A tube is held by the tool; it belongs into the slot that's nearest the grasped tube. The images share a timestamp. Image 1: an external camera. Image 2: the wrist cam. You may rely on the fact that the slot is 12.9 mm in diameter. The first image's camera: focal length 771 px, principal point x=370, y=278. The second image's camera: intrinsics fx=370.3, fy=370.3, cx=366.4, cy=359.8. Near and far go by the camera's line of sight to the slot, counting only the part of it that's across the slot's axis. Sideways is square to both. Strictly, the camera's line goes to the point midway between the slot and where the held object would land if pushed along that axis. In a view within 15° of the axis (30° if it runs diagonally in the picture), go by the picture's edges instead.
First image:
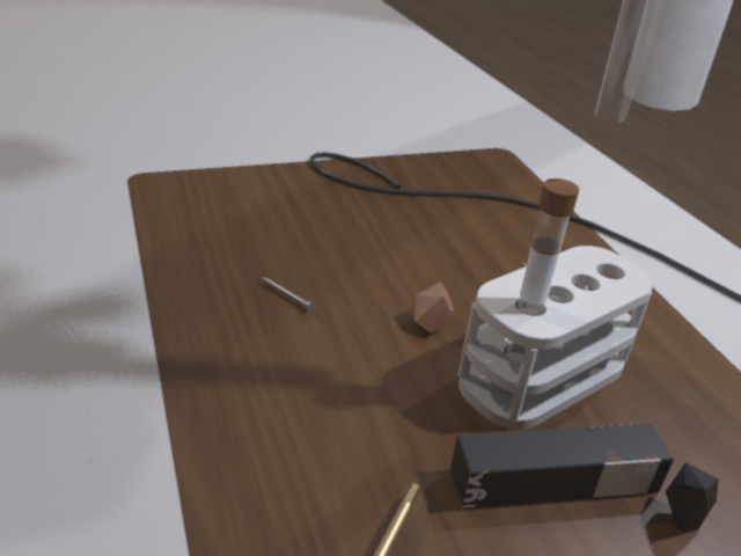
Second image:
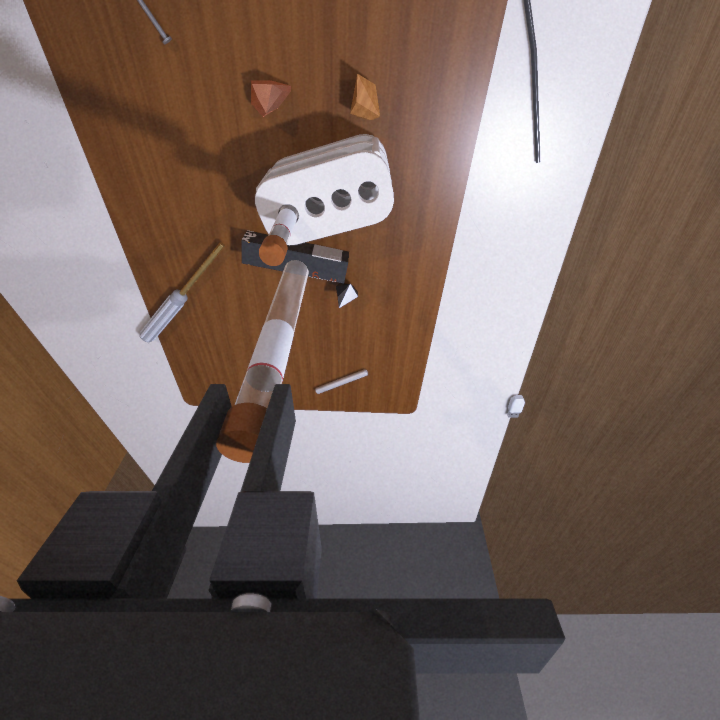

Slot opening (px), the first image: x=558, y=293
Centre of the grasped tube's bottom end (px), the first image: x=609, y=117
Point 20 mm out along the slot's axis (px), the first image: x=569, y=255
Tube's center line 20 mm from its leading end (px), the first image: x=623, y=64
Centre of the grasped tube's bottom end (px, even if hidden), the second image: x=296, y=270
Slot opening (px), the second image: x=314, y=207
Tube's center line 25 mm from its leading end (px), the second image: x=288, y=296
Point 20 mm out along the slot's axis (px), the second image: x=310, y=219
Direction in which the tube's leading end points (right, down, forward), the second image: [-0.01, -0.63, 0.77]
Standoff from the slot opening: 82.1 mm
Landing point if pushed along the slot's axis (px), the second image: x=314, y=208
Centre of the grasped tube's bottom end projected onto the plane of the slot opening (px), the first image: x=559, y=294
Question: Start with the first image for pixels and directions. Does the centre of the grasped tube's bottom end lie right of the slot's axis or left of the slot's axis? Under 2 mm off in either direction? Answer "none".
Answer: none
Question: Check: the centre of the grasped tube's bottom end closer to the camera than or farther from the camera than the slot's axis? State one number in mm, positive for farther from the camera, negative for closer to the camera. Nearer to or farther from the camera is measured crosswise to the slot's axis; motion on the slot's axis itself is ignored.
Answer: -0.3
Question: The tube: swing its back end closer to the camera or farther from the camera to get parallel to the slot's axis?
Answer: Closer
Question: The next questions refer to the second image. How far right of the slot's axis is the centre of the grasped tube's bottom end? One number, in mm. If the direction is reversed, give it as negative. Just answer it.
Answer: 0.4
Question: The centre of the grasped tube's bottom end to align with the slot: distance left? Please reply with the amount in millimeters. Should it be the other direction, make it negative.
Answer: 0.4
